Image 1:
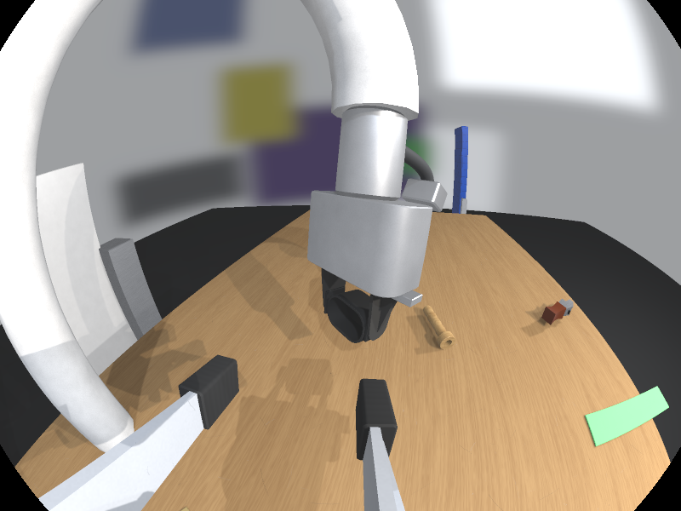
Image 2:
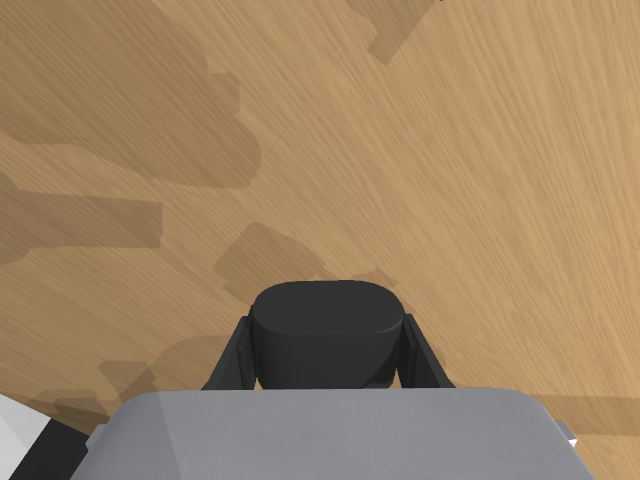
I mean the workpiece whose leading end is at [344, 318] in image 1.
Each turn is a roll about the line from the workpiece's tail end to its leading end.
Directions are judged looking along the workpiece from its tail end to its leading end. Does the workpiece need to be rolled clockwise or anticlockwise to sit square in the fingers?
Clockwise
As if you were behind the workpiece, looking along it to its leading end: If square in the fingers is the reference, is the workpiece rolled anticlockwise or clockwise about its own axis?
Anticlockwise
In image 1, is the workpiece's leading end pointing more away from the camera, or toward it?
Toward
